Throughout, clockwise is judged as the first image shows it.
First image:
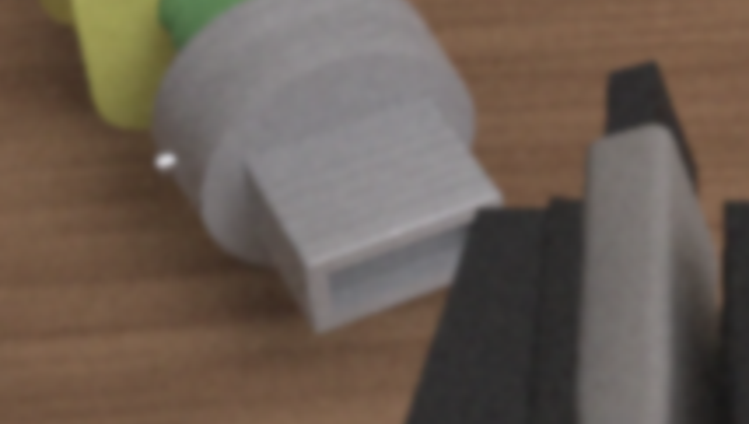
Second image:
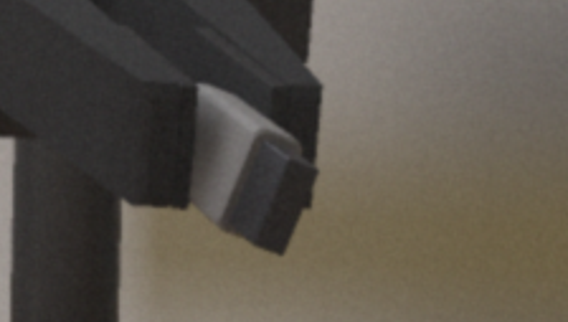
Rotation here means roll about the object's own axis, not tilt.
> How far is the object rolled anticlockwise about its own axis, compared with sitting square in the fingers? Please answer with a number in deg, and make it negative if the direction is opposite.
19.0
